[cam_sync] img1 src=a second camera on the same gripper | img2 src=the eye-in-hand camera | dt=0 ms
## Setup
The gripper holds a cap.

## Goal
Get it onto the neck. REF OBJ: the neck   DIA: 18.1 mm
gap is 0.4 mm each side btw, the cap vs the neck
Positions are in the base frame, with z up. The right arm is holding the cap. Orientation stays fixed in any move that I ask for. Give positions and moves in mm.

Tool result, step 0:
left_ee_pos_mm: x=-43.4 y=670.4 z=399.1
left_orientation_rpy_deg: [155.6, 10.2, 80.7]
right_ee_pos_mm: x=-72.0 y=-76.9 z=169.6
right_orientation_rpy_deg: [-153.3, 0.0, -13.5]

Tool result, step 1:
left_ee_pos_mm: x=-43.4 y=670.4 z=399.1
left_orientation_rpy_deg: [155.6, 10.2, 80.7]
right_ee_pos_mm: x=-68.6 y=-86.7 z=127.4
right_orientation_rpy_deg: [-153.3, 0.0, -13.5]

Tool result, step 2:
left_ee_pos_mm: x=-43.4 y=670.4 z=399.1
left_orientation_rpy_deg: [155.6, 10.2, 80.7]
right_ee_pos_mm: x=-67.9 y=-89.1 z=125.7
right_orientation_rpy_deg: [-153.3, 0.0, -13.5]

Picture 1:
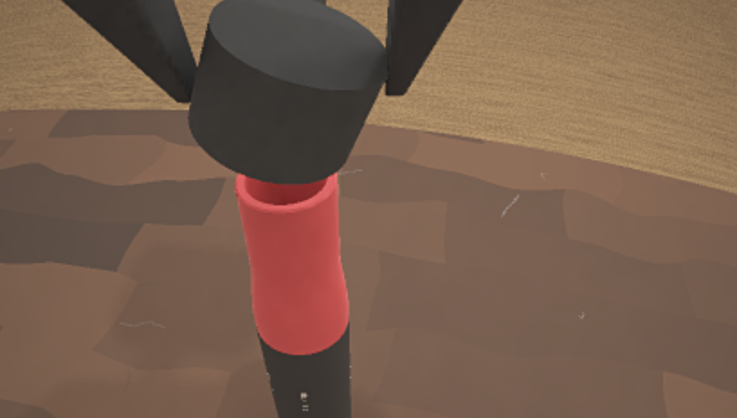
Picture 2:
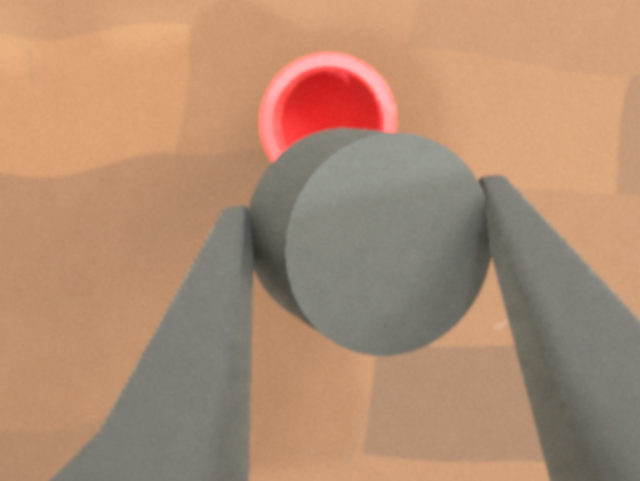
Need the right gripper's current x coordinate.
-67.9 mm
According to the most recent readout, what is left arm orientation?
[155.6, 10.2, 80.7]
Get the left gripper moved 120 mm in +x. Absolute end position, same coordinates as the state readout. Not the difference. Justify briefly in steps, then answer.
Now at x=-43.4 y=670.4 z=399.1
Move by x=120.0 y=0.0 z=0.0
x: -43.4 + 120.0 = 76.6
y: 670.4 + 0.0 = 670.4
z: 399.1 + 0.0 = 399.1
So: x=76.6 y=670.4 z=399.1
